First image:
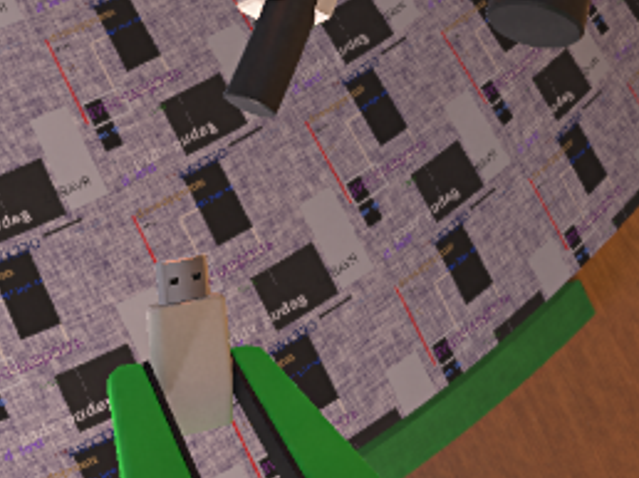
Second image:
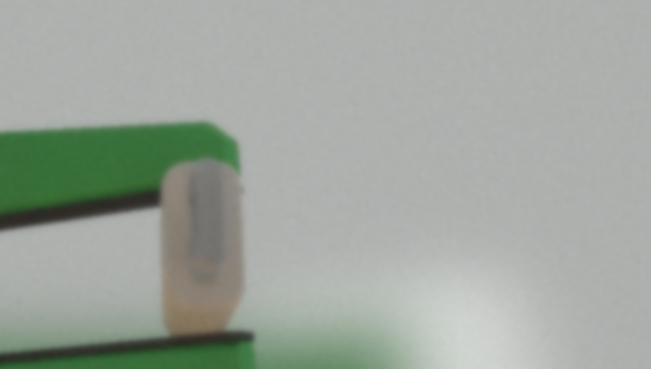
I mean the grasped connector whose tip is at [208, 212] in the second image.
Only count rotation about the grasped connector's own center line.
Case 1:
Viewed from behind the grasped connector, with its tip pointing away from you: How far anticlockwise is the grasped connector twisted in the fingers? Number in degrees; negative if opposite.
+2

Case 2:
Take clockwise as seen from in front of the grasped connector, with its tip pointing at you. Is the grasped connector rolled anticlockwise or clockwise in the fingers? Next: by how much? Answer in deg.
2° clockwise
